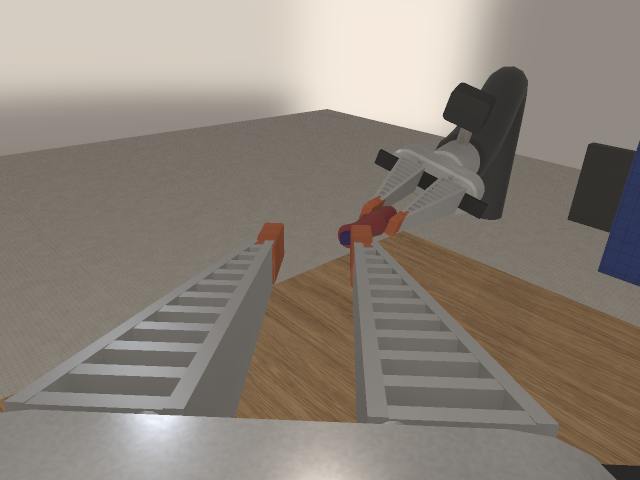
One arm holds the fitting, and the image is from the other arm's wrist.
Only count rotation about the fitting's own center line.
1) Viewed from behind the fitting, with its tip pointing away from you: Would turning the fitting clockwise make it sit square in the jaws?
no
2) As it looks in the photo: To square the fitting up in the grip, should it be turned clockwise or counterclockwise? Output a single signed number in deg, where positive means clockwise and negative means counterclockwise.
30
